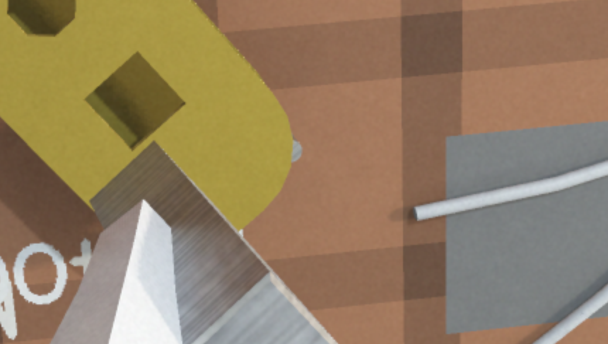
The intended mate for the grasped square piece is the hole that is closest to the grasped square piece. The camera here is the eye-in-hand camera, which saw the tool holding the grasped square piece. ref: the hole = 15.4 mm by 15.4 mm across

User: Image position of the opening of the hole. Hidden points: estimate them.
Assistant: x=134, y=101
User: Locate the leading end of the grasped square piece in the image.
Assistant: x=150, y=200
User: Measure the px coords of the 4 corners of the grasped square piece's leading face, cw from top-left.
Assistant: x=94, y=199, x=153, y=144, x=205, y=200, x=147, y=254
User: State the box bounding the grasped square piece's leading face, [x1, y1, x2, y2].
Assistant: [94, 144, 205, 254]
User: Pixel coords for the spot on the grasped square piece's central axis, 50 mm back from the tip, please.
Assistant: x=223, y=303
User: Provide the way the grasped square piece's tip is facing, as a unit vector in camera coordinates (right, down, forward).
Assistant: [-0.18, -0.24, 0.95]
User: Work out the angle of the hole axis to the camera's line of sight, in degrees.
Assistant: 15°
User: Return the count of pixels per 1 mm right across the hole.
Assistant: 4.8
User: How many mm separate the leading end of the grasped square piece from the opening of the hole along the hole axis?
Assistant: 71.3 mm
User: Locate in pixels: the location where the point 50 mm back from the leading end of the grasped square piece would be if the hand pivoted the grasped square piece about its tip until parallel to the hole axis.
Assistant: x=188, y=335
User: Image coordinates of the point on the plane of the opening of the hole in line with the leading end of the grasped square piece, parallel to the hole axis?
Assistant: x=118, y=89
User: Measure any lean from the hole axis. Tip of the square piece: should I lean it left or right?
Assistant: Right.
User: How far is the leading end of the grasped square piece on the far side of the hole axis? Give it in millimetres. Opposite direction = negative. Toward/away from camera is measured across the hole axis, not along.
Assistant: -3.6
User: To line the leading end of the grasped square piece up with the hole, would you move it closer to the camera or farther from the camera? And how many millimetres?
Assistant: farther, 3.6 mm
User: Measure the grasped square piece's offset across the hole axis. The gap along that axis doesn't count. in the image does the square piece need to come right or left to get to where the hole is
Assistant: right
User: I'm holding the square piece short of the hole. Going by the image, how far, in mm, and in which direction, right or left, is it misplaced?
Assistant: 2.4 mm, left
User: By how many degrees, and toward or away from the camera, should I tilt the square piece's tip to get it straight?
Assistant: 3 degrees, toward the camera.
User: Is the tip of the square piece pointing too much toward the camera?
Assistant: No
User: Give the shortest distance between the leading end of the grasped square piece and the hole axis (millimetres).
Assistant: 4.4 mm
